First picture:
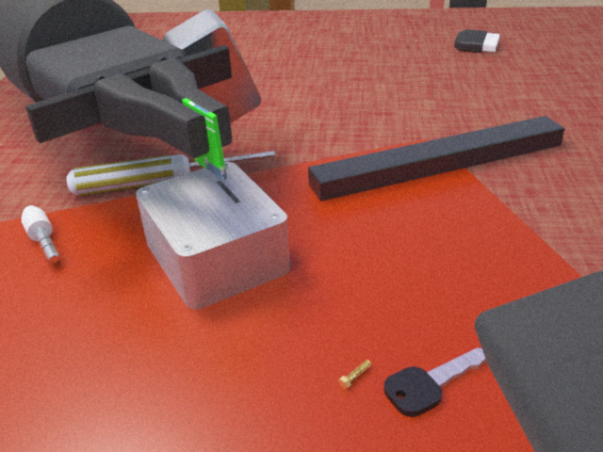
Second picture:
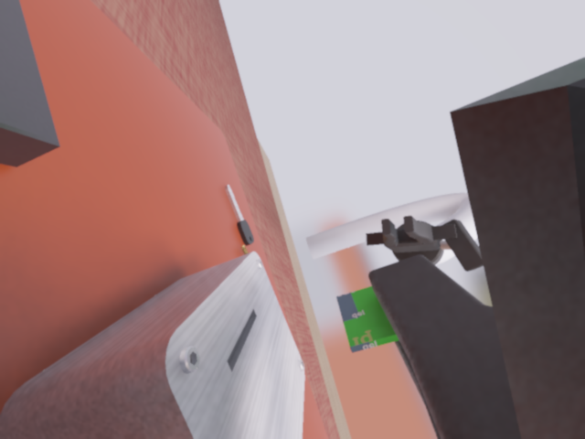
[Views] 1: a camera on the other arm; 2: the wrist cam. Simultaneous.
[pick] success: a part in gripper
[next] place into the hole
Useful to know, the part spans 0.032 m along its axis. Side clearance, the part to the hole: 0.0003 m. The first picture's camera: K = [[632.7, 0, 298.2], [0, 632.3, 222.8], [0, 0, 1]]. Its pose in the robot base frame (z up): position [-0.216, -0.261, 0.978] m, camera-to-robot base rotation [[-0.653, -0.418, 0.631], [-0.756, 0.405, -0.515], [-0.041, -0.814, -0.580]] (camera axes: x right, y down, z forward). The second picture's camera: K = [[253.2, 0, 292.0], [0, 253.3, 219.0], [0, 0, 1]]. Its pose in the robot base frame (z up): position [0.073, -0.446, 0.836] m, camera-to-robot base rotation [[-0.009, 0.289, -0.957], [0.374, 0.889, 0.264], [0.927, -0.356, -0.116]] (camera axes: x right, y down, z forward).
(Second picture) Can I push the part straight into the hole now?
No. Swing the part's rear end 2° up in the image, pivoting on its leading end. Roll it 10° clockwise, as seen from its rear end. Shift the part 5 mm up in the image and 19 mm toward the camera. Then guide it straight in.
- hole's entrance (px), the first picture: (227, 191)
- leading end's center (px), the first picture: (210, 169)
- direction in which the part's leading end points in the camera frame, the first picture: [0.08, 0.79, 0.61]
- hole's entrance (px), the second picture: (244, 334)
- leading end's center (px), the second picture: (342, 320)
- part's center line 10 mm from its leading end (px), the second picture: (373, 312)
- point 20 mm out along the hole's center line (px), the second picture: (315, 310)
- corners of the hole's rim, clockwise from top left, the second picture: (253, 308), (256, 316), (231, 372), (226, 361)
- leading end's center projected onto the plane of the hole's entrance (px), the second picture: (271, 343)
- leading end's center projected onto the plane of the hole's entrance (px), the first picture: (216, 213)

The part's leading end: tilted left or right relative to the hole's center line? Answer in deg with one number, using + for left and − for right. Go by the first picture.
-2
